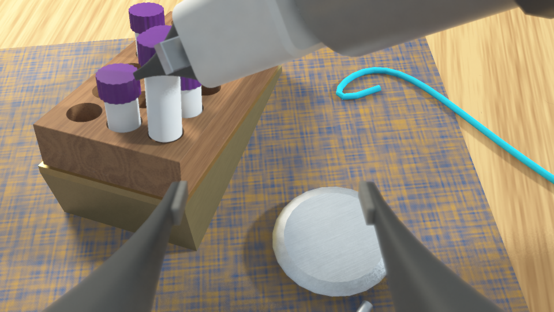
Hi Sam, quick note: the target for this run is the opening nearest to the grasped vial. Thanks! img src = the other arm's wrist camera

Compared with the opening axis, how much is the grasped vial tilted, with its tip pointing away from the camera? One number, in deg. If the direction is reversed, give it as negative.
-2
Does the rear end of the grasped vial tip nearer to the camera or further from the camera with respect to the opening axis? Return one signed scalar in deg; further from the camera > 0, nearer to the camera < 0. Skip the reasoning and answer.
2
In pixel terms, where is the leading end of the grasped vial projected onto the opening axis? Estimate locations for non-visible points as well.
(165, 130)
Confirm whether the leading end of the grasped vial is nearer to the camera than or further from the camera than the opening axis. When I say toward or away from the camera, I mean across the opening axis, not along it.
nearer
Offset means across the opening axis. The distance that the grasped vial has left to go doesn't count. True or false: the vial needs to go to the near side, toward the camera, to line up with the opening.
False
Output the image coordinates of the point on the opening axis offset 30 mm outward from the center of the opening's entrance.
(162, 89)
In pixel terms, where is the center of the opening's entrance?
(166, 132)
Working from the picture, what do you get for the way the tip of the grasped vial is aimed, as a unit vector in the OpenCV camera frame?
[-0.06, 0.81, 0.59]
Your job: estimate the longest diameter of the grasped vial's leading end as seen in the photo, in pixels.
30 px
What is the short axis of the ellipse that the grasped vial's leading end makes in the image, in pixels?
16 px
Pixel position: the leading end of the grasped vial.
(165, 133)
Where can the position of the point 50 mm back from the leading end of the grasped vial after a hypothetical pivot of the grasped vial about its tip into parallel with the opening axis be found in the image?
(158, 59)
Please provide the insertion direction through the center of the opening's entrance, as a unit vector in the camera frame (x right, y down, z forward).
[-0.04, 0.78, 0.62]
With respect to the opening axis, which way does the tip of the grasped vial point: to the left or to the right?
left
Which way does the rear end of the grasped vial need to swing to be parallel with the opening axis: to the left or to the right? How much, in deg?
left, 2°
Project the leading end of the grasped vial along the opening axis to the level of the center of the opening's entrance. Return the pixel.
(165, 136)
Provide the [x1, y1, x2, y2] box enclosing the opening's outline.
[147, 122, 184, 143]
